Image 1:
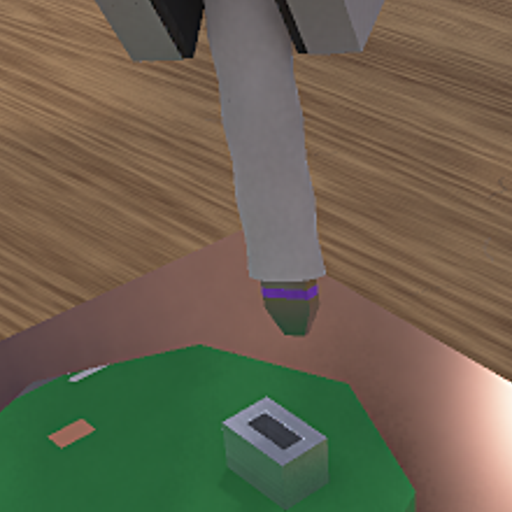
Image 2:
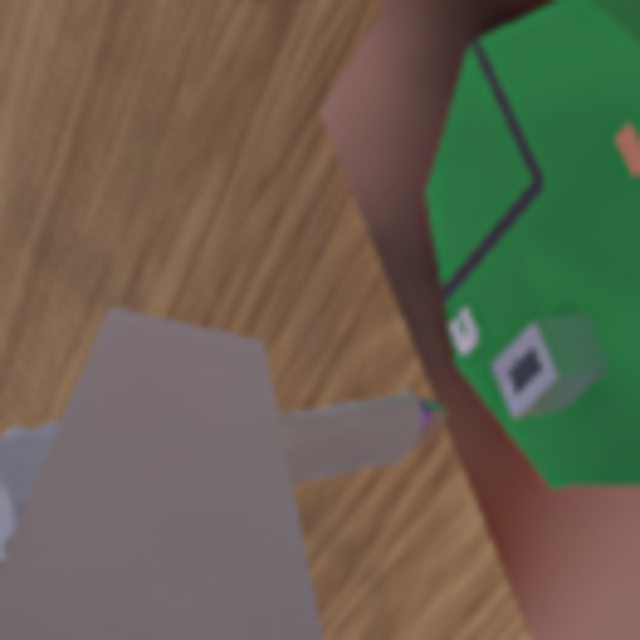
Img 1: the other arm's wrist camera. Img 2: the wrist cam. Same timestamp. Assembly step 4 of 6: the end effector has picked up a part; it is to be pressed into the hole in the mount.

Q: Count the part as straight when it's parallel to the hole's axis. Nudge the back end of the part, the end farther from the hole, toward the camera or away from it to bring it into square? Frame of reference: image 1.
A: Toward the camera
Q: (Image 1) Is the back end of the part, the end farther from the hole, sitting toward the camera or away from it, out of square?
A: Away from it
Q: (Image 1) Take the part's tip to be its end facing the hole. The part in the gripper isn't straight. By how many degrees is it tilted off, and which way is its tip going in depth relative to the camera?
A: 17°, tip toward the camera
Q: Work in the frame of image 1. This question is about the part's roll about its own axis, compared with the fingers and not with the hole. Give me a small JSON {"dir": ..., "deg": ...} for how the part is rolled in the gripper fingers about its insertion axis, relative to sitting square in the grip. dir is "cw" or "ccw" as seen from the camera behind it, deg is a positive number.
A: {"dir": "cw", "deg": 15}
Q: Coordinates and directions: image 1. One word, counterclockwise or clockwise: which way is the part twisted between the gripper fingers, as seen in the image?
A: clockwise
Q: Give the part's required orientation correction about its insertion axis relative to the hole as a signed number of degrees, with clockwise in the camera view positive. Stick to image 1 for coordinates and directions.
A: 18°
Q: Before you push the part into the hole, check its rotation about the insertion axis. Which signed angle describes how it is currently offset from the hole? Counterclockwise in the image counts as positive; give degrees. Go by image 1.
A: +18°
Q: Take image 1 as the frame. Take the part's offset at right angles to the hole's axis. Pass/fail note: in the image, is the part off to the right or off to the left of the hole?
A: Off to the right
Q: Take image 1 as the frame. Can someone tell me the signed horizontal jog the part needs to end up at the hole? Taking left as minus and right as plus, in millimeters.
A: -2.9 mm
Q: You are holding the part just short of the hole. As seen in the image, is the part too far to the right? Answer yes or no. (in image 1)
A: Yes
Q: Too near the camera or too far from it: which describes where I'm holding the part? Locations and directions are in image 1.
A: Too far from it.
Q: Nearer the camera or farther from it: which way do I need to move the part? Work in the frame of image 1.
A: Nearer the camera.
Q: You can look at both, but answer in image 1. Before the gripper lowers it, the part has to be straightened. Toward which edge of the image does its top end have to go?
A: Right
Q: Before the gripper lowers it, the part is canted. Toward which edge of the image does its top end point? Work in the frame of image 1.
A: Left
